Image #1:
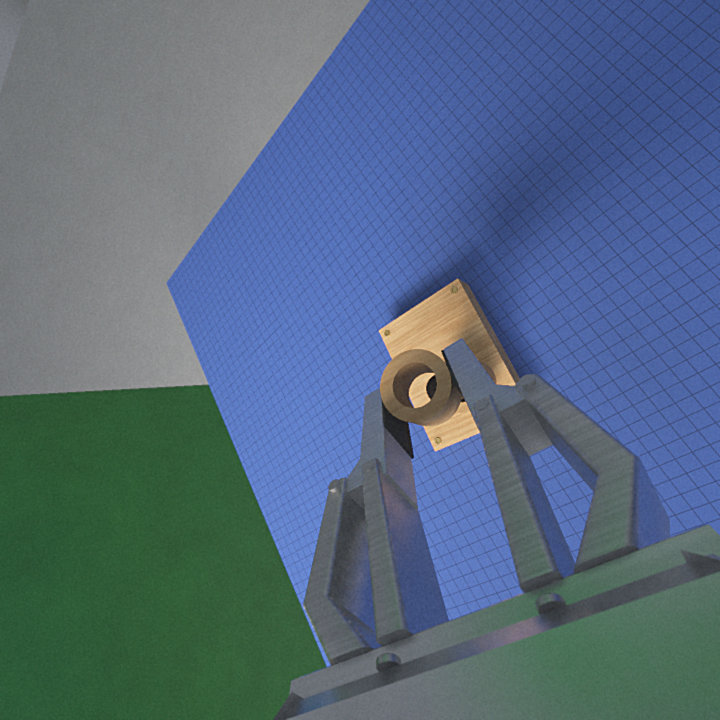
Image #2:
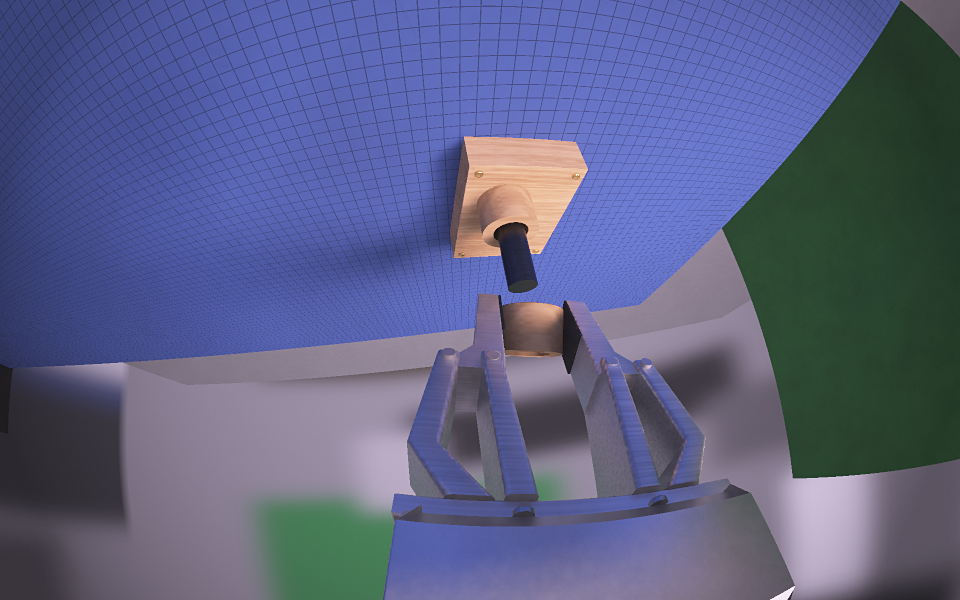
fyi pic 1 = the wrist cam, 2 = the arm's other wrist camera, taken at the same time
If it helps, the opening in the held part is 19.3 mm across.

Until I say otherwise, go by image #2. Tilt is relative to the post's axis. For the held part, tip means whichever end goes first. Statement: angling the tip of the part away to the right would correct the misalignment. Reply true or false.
false
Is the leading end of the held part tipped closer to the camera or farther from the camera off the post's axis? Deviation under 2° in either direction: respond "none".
closer
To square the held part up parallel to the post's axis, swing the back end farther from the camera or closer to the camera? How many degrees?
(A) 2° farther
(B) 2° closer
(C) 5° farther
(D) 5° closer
D
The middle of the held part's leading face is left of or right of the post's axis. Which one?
right
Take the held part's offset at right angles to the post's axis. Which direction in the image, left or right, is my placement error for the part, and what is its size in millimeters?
Right, 1.6 mm
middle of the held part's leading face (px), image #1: (428, 393)
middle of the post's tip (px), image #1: (440, 388)
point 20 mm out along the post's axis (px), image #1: (424, 391)
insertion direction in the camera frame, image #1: [0.52, -0.01, 0.85]
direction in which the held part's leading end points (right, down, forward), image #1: [0.43, 0.23, 0.87]
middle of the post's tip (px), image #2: (523, 286)
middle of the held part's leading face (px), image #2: (531, 309)
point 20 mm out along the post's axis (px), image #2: (531, 324)
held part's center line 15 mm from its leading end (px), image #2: (530, 340)
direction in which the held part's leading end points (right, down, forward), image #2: [0.07, -0.97, 0.25]
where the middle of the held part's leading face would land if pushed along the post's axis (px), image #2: (526, 286)
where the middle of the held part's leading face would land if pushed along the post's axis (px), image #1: (438, 391)
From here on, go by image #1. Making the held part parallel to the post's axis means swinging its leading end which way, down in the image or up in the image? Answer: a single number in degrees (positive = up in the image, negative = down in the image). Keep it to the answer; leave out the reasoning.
+12
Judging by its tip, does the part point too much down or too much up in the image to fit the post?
down
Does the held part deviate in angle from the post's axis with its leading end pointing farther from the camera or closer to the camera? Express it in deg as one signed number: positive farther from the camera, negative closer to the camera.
+8
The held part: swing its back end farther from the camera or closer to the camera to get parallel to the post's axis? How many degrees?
8° farther
